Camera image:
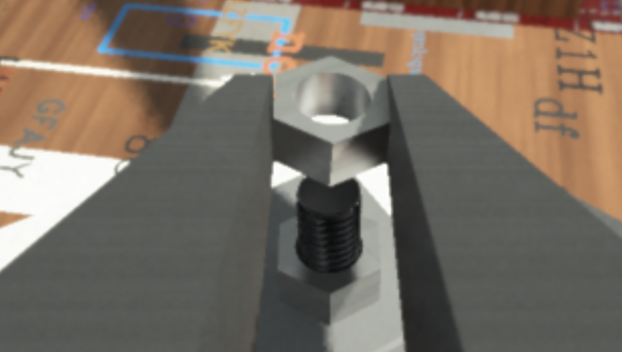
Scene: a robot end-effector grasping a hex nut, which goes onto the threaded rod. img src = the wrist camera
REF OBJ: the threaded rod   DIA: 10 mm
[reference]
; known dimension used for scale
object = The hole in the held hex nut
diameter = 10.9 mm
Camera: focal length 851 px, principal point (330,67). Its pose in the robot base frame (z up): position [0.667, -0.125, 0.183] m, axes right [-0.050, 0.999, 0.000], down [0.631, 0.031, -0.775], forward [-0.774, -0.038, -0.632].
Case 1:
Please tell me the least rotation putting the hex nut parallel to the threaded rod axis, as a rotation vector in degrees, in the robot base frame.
[3, 0, 0]
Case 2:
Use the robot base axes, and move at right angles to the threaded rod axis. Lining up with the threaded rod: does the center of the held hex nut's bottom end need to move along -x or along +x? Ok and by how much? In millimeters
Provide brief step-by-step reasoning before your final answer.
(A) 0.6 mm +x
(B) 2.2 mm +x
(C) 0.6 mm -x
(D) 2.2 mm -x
Move right ≈ 0.1 mm, along [-0.05, 1.00, 0.00]
Move farther from the camera ≈ -2.2 mm, along [-1.00, -0.05, 0.00]
x: 0.1 × -0.05 + -2.2 × -1.0 = 2.2 mm
=> B
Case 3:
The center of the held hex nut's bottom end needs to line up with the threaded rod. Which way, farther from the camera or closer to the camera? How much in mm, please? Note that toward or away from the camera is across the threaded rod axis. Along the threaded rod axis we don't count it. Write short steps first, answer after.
Leading end at (328,140), threaded rod at (329,190)
Gap along the axis ≈ 8.2 mm
Pushed straight on, it lands at (328,179)
Its miss has a component of 10.9 px farther from the camera
Scale that way ≈ 4.9 px/mm
Offset = 10.9 / 4.9 = 2.2 mm
=> 2.2 mm closer
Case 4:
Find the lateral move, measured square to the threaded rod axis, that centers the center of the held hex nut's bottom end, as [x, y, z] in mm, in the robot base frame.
[2.2, 0.2, 0.0]
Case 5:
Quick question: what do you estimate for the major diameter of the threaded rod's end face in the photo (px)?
64
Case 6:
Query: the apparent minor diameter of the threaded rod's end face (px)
47
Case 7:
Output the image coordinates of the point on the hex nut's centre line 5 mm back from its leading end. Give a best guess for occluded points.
(330,115)
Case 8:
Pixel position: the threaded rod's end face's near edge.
(329,215)
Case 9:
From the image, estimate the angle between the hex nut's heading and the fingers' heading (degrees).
72
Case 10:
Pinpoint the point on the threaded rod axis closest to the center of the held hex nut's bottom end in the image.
(329,151)
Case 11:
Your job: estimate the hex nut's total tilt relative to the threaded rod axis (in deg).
3
